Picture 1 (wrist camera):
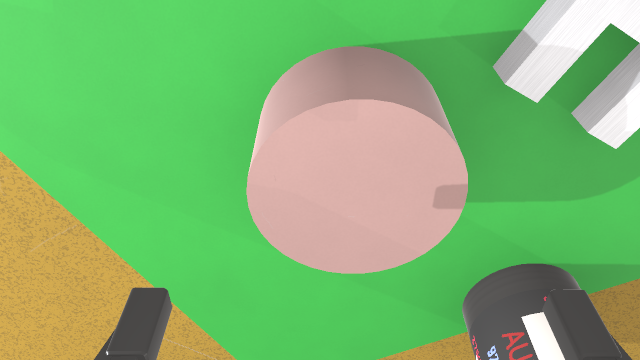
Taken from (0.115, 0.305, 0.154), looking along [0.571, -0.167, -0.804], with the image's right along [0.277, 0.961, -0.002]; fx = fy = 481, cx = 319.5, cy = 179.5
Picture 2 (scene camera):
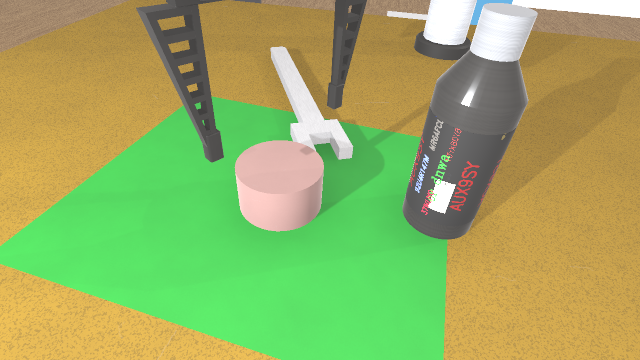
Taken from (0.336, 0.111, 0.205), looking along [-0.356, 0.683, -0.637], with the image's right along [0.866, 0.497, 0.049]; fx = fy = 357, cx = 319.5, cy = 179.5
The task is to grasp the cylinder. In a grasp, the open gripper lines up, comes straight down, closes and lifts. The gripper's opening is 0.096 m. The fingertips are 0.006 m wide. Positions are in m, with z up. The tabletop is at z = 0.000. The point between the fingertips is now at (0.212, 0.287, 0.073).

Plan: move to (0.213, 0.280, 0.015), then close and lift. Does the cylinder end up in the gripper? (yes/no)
yes
